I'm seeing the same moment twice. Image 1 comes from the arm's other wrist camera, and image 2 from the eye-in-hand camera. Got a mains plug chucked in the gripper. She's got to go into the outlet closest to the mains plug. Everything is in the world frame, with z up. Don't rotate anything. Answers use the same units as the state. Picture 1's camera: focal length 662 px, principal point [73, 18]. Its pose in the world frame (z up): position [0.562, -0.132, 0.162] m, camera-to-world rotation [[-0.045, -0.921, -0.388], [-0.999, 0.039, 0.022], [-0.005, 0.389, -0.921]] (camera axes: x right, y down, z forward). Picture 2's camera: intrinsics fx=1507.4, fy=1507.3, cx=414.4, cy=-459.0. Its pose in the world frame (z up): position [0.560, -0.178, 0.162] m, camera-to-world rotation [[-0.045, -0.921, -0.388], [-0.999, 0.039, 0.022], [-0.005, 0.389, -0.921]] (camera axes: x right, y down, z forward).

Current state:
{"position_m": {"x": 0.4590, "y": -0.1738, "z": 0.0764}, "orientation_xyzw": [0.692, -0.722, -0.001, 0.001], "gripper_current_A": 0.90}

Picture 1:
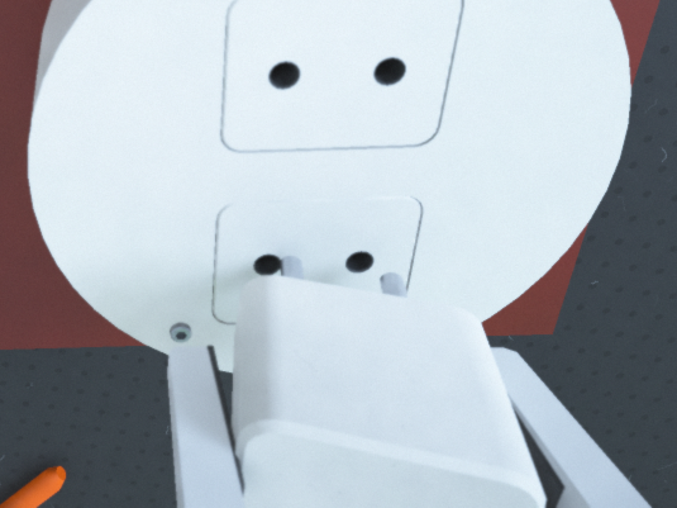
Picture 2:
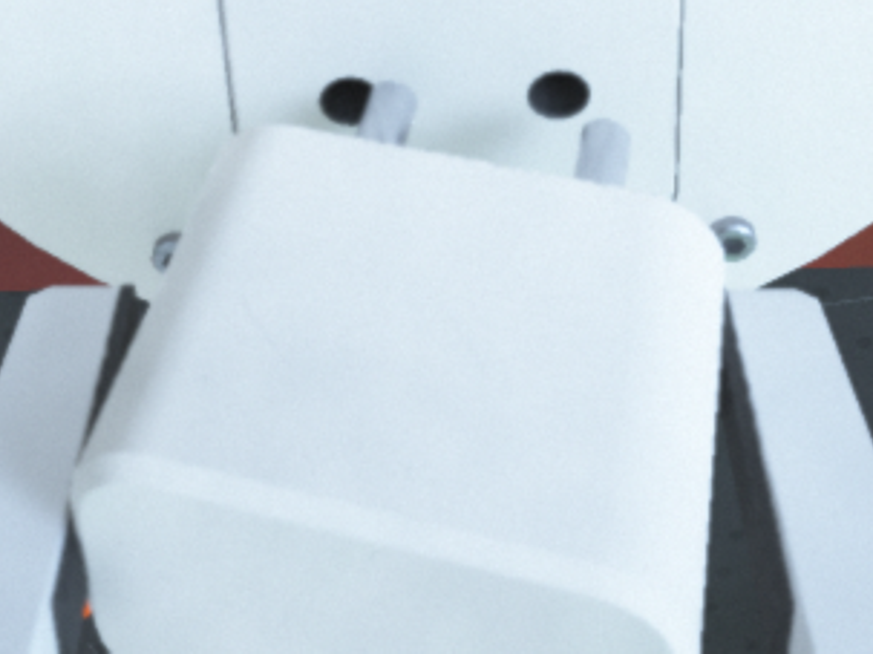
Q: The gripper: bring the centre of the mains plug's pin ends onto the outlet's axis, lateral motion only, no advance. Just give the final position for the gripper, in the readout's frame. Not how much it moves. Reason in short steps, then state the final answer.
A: Now at {"x": 0.4590, "y": -0.1738, "z": 0.0764}
Move by {"x": -0.0017, "y": 0.0040, "z": 0.0000}
x: 0.4590 - 0.0017 = 0.4573
y: -0.1738 + 0.0040 = -0.1698
z: 0.0764 + 0.0000 = 0.0764
=> {"x": 0.4573, "y": -0.1698, "z": 0.0764}
